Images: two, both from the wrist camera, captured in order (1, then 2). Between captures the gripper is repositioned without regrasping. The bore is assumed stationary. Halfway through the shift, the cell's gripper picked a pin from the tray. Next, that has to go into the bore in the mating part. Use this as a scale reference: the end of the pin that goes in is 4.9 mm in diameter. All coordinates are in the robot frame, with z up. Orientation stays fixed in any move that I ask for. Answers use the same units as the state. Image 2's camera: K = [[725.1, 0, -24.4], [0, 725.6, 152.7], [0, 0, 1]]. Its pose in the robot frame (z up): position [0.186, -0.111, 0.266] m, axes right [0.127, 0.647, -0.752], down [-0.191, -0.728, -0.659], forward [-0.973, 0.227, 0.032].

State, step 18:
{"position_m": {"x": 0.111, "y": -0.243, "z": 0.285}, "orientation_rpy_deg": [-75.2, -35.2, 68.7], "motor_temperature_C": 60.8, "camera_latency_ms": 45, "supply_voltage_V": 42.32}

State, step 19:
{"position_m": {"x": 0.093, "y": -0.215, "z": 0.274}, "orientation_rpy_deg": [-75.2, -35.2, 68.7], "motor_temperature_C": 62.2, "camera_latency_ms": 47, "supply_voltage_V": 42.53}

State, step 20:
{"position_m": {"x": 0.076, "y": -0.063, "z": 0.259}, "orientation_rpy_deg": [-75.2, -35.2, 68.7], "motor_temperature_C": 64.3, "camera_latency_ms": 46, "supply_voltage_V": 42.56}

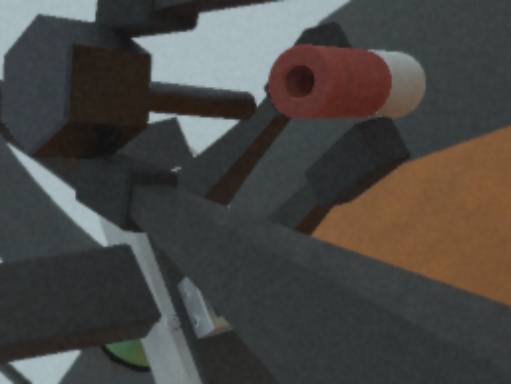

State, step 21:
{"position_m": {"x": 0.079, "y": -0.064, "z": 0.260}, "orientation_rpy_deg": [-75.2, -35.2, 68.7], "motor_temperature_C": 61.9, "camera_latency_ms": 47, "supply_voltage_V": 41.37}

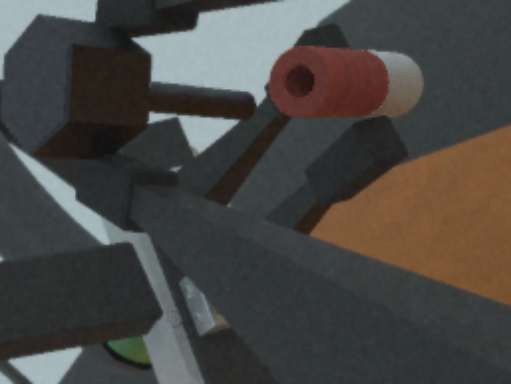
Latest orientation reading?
[-75.2, -35.2, 68.7]
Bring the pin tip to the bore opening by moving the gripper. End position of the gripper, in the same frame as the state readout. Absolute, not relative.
{"x": 0.083, "y": -0.057, "z": 0.257}
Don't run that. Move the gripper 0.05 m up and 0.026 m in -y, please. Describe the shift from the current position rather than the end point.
{"x": 0.000, "y": -0.026, "z": 0.050}
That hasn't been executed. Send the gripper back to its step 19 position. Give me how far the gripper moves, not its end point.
{"x": 0.014, "y": -0.151, "z": 0.014}
